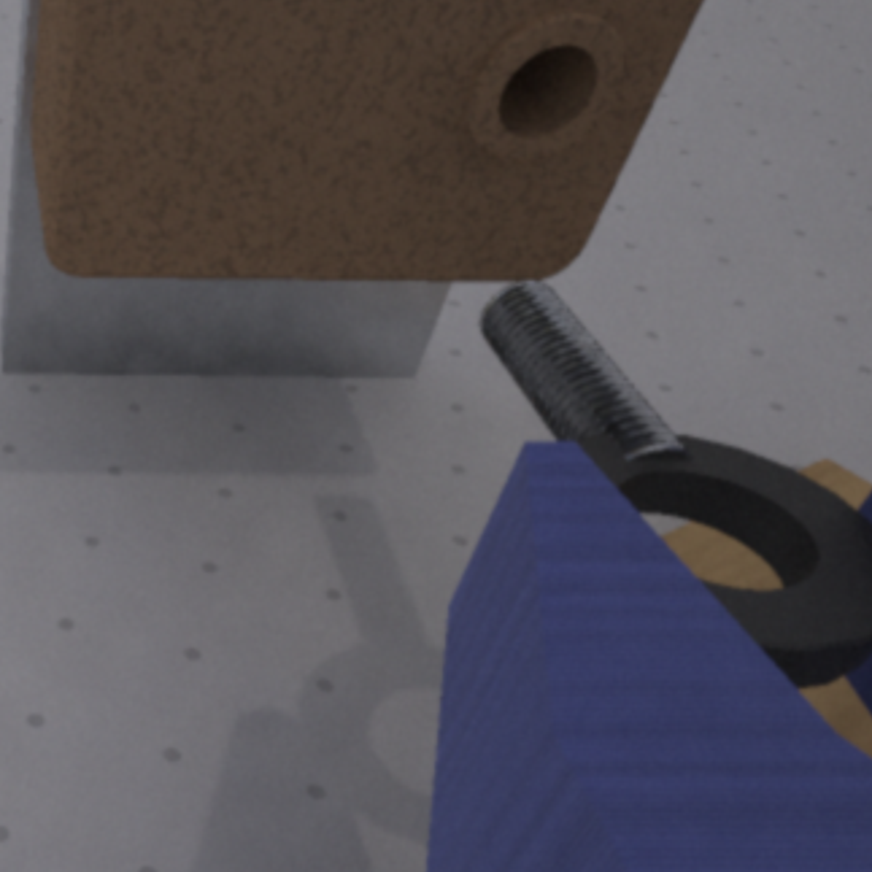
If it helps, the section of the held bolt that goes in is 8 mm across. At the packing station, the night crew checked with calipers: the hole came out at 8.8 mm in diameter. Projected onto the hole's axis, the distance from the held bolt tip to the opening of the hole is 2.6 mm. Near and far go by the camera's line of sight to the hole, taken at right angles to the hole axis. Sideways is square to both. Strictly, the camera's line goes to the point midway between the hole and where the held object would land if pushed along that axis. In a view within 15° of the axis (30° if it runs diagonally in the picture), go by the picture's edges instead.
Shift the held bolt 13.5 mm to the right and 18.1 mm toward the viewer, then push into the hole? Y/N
No. Swing the held bolt's rear end 2° to the left, pivoting on its leading end. Then make that move, and guide it straight in.
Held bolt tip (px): [516, 311]
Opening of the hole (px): [547, 93]
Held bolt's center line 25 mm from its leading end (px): [621, 448]
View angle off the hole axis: 34°
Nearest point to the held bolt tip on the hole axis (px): [558, 104]
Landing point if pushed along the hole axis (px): [507, 299]
